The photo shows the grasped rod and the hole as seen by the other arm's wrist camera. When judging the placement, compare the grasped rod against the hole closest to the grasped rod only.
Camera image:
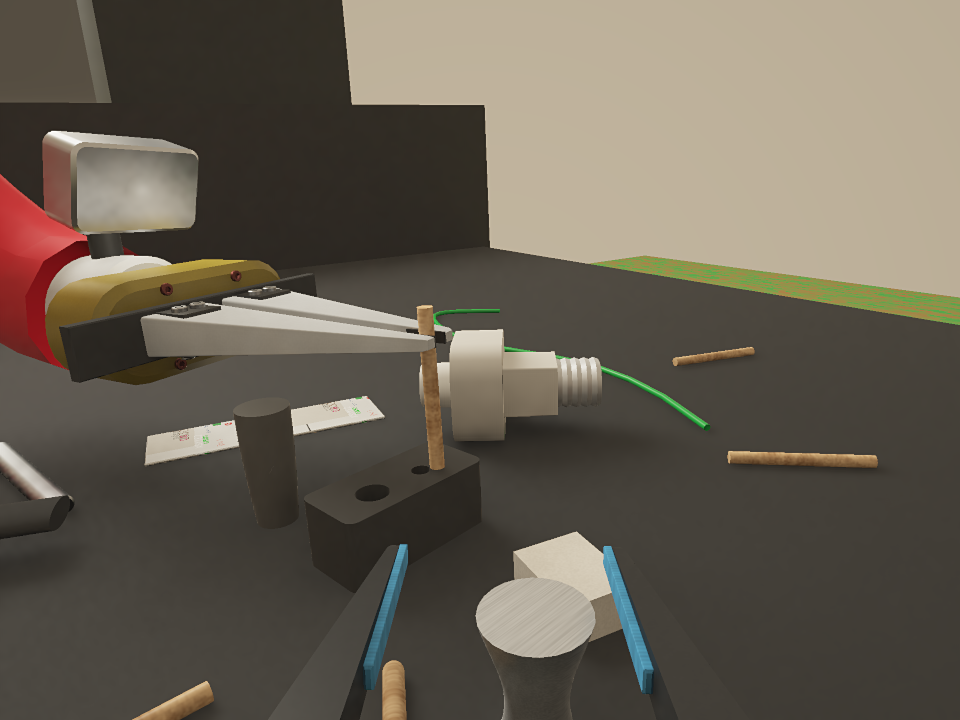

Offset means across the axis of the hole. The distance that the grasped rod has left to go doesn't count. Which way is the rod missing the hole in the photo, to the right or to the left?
It's missing it to the right.
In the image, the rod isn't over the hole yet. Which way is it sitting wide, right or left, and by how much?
Right, 6.1 mm
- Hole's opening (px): (420, 469)
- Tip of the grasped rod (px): (437, 466)
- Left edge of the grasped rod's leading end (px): (429, 467)
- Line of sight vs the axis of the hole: 63.8°
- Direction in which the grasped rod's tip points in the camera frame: [0.05, 0.96, 0.27]
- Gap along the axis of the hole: 0.9 mm
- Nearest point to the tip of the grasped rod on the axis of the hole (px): (420, 467)
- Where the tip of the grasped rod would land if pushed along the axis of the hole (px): (437, 468)
